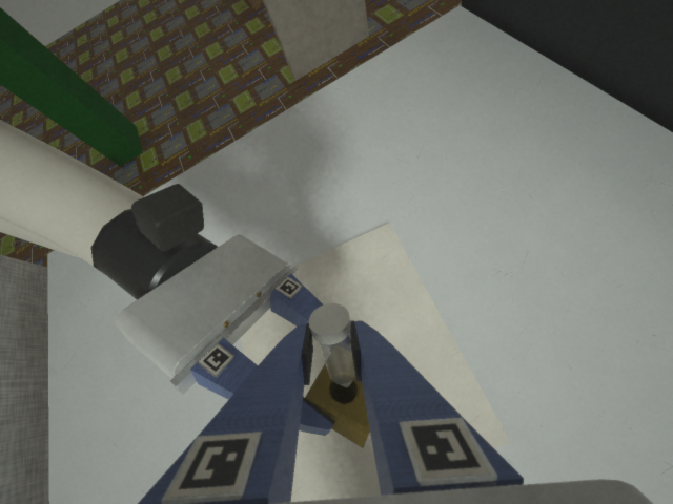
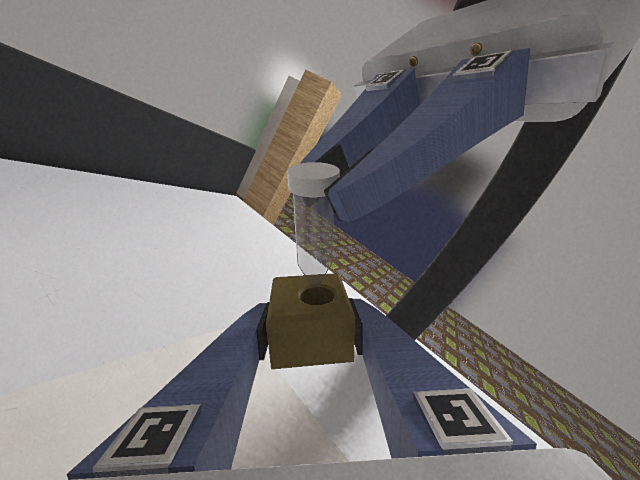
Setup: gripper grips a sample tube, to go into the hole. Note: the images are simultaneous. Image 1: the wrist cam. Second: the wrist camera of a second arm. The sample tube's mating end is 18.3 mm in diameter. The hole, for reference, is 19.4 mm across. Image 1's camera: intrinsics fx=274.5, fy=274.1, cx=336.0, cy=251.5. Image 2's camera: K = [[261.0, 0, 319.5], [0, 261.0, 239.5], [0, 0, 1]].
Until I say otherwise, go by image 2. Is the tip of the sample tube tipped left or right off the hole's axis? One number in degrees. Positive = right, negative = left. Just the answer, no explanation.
-1

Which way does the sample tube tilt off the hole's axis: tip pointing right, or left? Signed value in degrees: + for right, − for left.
-1

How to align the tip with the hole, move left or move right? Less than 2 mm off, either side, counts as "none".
none

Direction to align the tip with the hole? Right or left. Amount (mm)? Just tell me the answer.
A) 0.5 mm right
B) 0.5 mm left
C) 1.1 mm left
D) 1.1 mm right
D

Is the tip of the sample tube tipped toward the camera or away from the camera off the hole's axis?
away

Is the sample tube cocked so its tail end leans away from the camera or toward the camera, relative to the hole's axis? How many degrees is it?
toward, 13°
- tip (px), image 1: (346, 384)
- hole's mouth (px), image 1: (343, 387)
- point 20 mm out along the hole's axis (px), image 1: (345, 374)
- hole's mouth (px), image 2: (317, 293)
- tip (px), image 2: (314, 284)
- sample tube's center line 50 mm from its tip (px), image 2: (313, 202)
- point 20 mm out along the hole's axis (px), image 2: (316, 261)
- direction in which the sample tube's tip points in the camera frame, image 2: [0.00, 0.84, 0.55]
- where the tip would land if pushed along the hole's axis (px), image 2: (315, 292)
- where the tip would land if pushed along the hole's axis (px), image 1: (346, 387)
